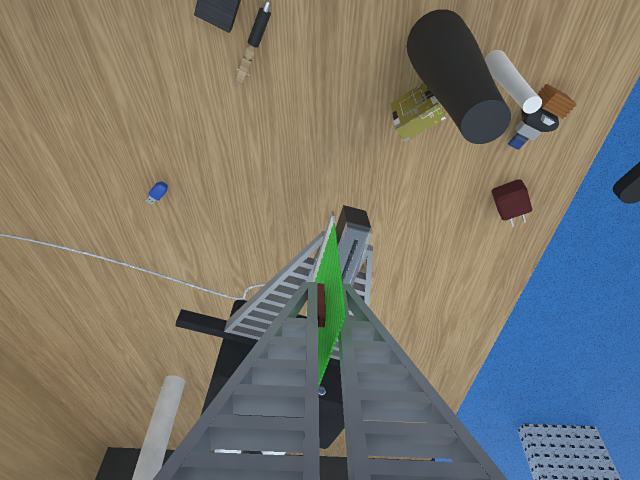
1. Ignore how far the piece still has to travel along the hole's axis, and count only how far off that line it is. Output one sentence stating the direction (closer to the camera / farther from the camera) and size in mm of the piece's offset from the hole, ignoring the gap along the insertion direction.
The piece is 18 mm closer to the camera.
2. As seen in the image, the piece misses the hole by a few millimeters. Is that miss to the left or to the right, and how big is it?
To the left, 8 mm
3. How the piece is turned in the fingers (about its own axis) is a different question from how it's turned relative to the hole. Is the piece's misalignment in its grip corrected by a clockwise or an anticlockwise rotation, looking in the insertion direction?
Anticlockwise
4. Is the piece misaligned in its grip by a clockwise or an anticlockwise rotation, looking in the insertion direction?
Clockwise
